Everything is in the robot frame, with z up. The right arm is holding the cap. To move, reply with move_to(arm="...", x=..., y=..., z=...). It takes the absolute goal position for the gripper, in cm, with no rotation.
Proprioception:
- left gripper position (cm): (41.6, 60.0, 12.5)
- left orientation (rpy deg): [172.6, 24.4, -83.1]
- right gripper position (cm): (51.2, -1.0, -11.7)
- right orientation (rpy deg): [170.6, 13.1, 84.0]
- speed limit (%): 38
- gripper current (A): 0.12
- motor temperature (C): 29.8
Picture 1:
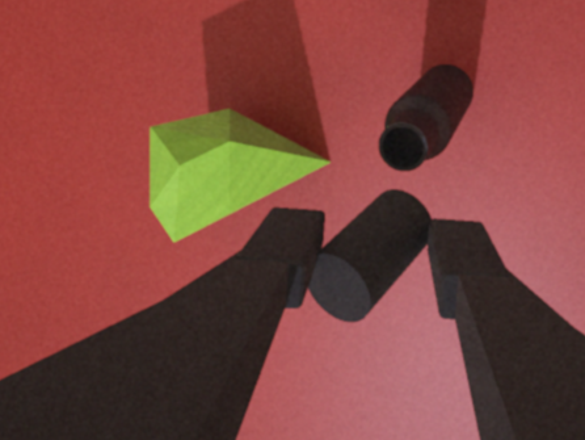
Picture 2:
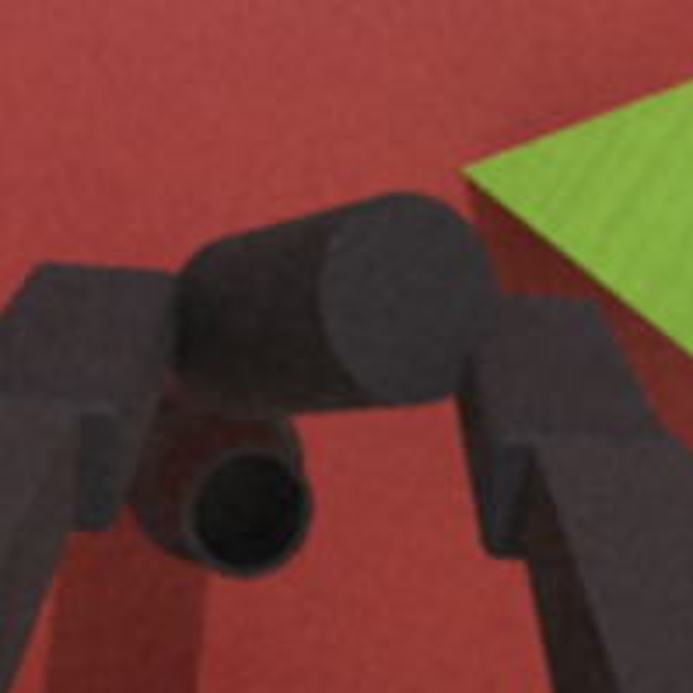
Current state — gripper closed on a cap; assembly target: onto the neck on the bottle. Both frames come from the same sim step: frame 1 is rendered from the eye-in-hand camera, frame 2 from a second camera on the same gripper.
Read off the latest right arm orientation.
[170.6, 13.1, 84.0]
